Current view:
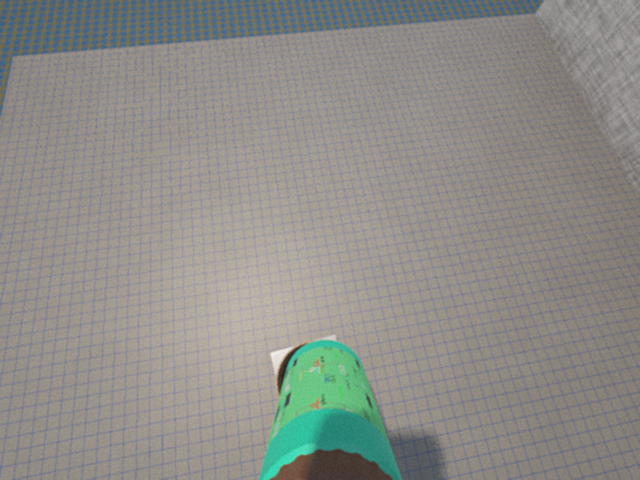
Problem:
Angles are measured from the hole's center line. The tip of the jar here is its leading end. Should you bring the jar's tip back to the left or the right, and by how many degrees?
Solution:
The left, 2°
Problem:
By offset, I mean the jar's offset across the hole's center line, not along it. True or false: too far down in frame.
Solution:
False
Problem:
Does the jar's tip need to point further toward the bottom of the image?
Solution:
Yes
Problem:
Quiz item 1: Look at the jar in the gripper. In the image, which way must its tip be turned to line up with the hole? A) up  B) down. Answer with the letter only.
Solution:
B
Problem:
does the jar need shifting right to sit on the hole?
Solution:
no
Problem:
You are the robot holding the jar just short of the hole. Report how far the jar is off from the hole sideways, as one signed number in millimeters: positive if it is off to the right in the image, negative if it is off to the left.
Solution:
+7.9 mm
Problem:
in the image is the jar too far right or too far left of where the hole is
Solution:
too far right
